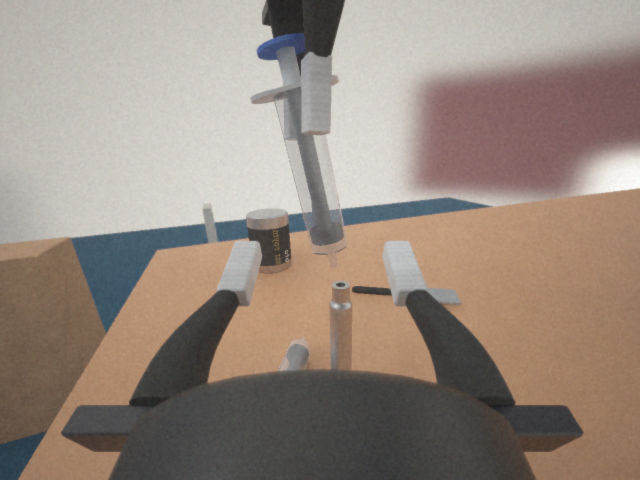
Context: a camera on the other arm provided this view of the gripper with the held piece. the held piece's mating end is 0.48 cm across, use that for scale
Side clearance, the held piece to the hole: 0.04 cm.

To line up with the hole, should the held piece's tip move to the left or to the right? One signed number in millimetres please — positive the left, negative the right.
-3.6
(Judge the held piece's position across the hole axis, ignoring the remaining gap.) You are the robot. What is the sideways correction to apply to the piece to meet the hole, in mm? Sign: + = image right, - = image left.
+3.6 mm
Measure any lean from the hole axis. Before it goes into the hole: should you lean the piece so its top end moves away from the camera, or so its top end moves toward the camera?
away
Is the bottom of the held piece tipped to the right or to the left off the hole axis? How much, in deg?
11° right
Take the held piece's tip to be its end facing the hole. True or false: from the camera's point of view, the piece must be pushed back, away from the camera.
True
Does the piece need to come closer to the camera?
No.
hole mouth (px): (340, 284)
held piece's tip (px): (334, 266)
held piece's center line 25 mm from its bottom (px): (324, 222)
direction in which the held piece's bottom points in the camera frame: [0.21, 0.90, 0.38]
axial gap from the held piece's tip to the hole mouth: 17.1 mm
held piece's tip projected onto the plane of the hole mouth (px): (334, 294)
